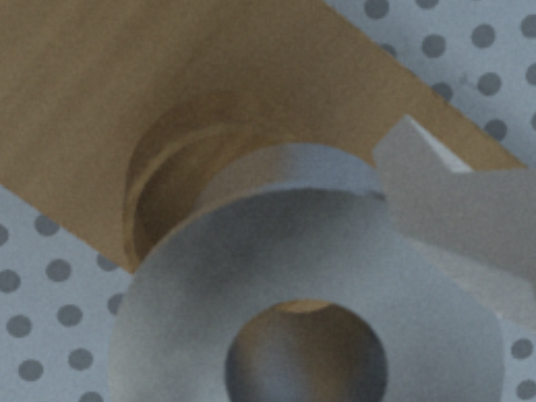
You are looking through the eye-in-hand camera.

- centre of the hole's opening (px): [233, 227]
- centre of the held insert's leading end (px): [298, 253]
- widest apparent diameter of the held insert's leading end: 232 px
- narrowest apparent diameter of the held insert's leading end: 214 px
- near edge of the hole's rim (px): [212, 135]
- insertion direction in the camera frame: [-0.11, -0.21, 0.97]
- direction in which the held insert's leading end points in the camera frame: [0.00, -0.20, 0.98]
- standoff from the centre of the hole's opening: 22.6 mm
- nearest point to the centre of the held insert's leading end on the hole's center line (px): [246, 301]
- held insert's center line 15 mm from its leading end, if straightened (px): [315, 311]
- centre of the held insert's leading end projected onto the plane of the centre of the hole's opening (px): [278, 185]
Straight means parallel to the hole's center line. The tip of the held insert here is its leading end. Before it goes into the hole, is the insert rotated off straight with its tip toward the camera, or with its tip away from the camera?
It's rotated with its tip away from the camera.
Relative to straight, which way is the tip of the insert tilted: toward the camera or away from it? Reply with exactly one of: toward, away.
away
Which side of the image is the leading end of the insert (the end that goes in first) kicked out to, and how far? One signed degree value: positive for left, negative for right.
-6°
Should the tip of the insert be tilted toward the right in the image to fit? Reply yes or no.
no
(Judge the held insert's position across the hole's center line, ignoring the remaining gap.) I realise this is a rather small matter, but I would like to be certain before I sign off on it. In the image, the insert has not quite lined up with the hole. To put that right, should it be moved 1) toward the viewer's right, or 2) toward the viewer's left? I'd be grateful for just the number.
2
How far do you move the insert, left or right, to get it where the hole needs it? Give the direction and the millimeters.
8.4 mm left
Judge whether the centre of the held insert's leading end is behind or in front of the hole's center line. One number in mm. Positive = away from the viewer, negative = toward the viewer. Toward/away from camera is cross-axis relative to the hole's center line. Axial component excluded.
-5.2
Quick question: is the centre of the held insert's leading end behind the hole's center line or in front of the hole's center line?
in front
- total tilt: 6°
